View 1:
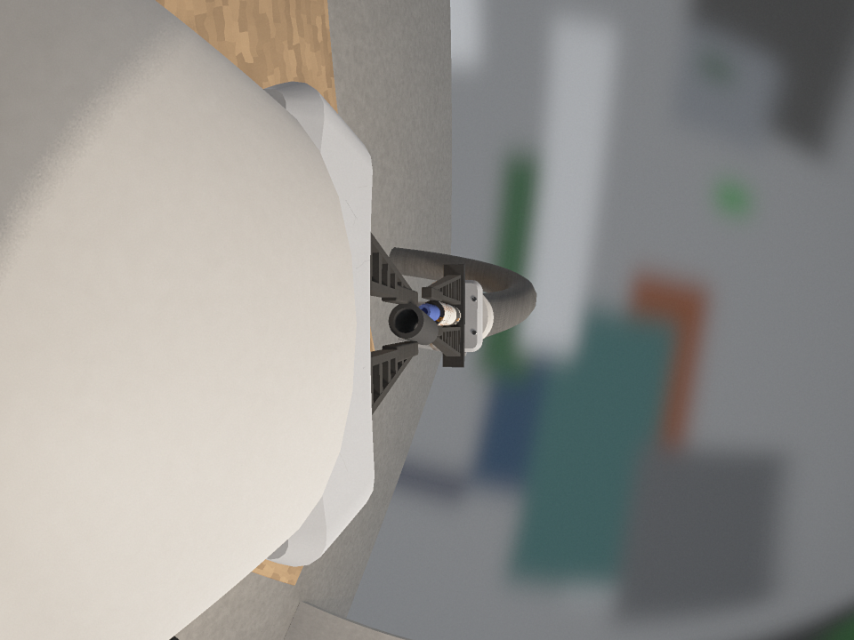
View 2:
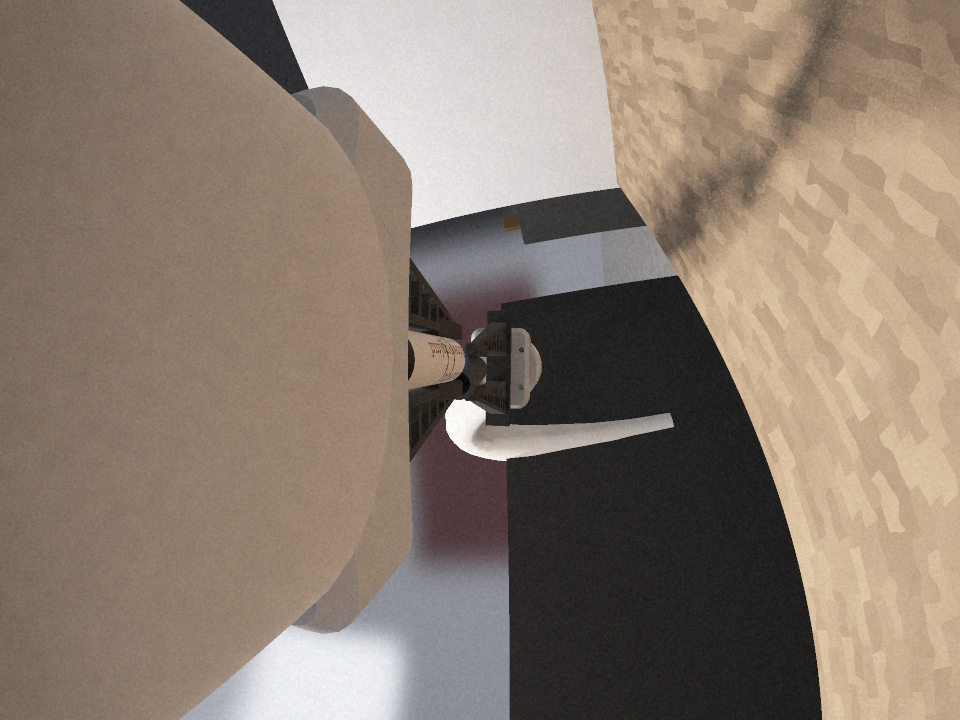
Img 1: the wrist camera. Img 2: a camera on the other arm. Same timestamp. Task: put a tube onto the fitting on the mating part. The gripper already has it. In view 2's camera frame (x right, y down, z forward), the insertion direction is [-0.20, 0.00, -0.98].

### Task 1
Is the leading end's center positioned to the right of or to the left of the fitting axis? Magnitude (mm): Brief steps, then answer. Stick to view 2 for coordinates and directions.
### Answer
Leading end at (458, 383), fitting at (459, 359)
Gap along the axis ≈ 10.4 mm
Pushed straight on, it lands at (452, 384)
Its miss has a component of 6.5 px to the left
Scale that way ≈ 1.95 px/mm
Offset = 6.5 / 1.95 = 3.3 mm
Answer: 3.3 mm left

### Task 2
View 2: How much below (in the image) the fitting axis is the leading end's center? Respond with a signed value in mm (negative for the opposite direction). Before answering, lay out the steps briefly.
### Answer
Leading end at (458, 383), fitting at (459, 359)
Gap along the axis ≈ 10.4 mm
Pushed straight on, it lands at (452, 384)
Its miss has a component of 24.8 px toward the bottom of the picture
Scale that way ≈ 2.01 px/mm
Offset = 24.8 / 2.01 = 12.3 mm
Answer: 12.3

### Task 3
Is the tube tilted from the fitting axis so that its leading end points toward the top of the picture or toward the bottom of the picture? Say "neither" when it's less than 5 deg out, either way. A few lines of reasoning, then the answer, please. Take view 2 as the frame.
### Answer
Leading end at (458, 383)
50 mm back along its center line: (473, 369)
If it were straight, that would be at (477, 379)
The difference has a component of 9.6 px toward the top of the picture
At about 1.54 px/mm, that's 9.6 / 1.54 = 6.2 mm
Its back end leans asin(6.2 / 50) = 7° that way, so its leading end points toward the bottom of the picture
Answer: Down

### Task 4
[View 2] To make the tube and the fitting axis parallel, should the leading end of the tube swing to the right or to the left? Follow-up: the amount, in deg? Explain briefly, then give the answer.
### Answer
Leading end at (458, 383)
50 mm back along its center line: (473, 369)
If it were straight, that would be at (477, 379)
The difference has a component of 4.0 px to the left
At about 1.51 px/mm, that's 4.0 / 1.51 = 2.6 mm
Its back end leans asin(2.6 / 50) = 3° that way, so its leading end points to the right
Answer: 3 deg left
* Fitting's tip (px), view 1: (423, 311)
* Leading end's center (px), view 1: (424, 330)
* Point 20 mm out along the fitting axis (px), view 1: (415, 310)
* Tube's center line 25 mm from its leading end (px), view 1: (416, 326)
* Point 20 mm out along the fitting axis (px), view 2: (468, 359)
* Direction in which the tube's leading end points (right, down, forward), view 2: [-0.14, 0.12, -0.98]
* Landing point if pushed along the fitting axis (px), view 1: (428, 330)

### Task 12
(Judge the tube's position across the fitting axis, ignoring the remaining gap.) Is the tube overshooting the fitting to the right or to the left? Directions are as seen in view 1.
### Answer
right
